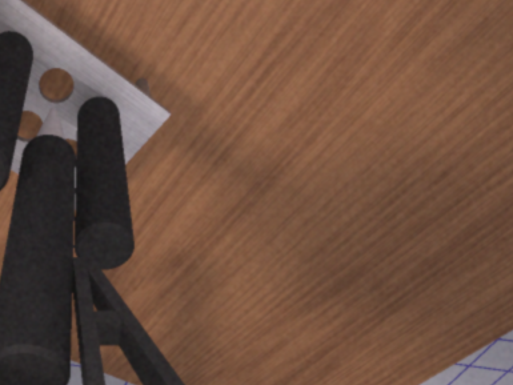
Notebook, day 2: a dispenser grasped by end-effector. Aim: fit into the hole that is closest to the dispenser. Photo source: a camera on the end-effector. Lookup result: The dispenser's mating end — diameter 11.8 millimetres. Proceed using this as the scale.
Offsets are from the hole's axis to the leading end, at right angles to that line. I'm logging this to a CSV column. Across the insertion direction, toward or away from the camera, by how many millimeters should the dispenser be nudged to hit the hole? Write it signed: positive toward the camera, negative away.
1.1
